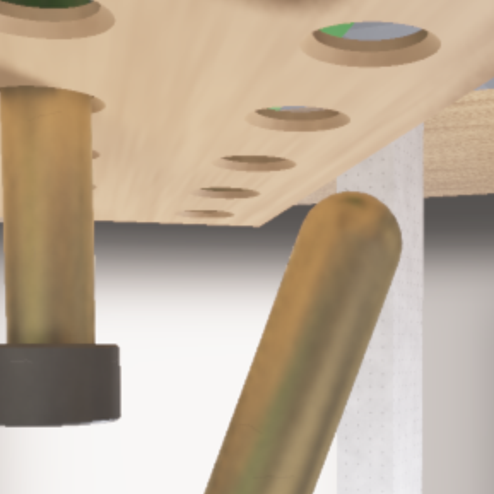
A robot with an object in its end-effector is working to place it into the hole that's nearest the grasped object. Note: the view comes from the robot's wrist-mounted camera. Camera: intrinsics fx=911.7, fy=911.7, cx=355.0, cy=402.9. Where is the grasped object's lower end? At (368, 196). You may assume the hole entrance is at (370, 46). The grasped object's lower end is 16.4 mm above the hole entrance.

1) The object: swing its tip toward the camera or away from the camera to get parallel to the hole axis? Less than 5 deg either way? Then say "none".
none

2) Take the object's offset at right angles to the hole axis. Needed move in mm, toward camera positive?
1.5 mm

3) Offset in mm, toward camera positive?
-1.5 mm
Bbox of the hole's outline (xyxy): [312, 26, 428, 63]
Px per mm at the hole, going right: 8.9
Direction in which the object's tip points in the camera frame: [0.35, -0.94, -0.02]
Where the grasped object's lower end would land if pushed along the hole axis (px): (368, 50)
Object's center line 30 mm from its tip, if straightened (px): (368, 455)
